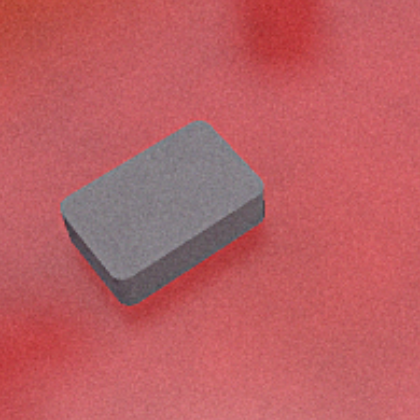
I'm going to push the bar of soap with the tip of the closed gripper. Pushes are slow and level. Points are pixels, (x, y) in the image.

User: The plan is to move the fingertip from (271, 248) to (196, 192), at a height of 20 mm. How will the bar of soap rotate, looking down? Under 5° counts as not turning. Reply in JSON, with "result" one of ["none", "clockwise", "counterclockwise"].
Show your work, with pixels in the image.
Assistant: In the image, it goes mostly left.
The center of mass is at (165, 210). Projected to the push's height, it's at (163, 201).
The push's line passes above the center of mass.
Pushing left, above the center of mass, turns it counterclockwise.
Answer: {"result": "counterclockwise"}
